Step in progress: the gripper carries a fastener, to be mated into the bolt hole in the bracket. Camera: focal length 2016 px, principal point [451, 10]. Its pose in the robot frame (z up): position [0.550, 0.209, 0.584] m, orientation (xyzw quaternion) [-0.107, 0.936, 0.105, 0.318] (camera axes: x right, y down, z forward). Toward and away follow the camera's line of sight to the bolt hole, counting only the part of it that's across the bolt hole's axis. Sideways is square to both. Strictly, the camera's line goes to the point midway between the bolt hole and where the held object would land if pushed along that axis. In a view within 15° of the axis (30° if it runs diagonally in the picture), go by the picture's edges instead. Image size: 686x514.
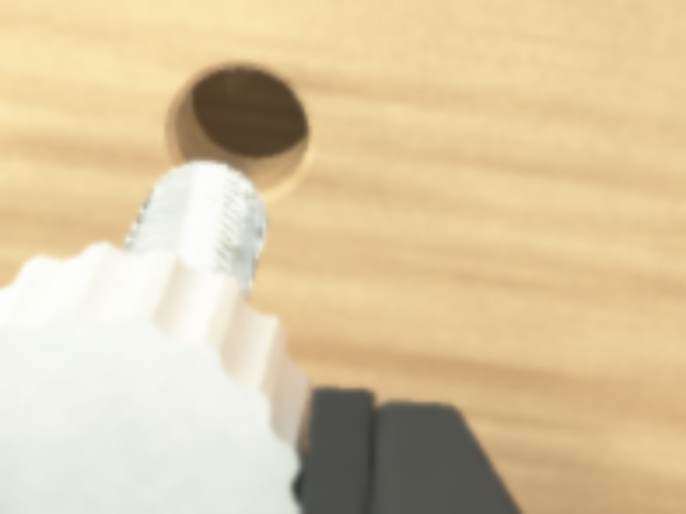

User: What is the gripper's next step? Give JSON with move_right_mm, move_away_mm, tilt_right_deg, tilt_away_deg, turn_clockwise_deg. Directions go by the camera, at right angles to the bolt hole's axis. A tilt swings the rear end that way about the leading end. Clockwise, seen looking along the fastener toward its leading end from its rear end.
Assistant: {"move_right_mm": 0.1, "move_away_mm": 0.3, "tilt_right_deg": 0, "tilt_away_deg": 0, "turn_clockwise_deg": 0}
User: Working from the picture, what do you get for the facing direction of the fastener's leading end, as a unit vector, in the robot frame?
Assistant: [0.60, 0.00, -0.80]
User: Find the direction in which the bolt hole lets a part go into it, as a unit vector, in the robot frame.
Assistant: [0.60, 0.00, -0.80]
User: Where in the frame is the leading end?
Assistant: [206, 219]
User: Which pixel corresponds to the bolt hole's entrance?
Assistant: [241, 134]
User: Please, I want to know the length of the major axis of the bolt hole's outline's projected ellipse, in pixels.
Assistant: 135 px
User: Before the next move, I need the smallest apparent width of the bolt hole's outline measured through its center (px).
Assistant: 126 px
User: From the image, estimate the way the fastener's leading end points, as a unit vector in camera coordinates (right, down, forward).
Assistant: [0.03, -0.26, 0.96]
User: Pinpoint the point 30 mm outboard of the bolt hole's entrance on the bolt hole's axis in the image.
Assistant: [144, 382]
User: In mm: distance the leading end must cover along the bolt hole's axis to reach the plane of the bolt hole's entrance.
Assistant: 13.3 mm
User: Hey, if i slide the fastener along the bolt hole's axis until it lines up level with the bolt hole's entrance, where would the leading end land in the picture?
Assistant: [241, 128]
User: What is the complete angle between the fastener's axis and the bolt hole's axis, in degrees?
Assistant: 0 deg
